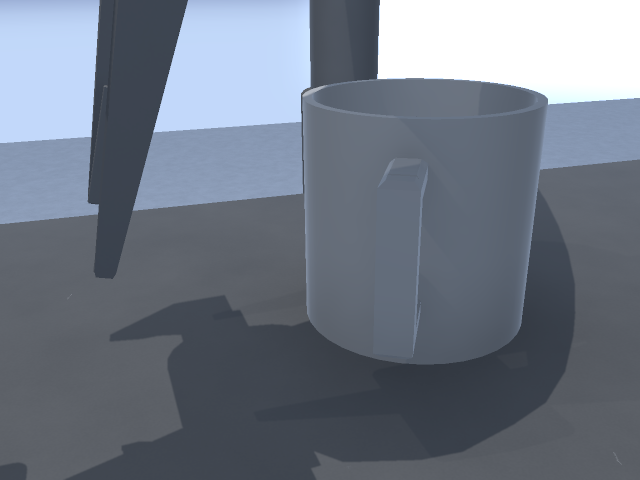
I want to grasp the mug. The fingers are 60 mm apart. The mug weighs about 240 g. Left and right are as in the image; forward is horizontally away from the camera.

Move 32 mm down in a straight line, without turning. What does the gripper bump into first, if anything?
Nothing
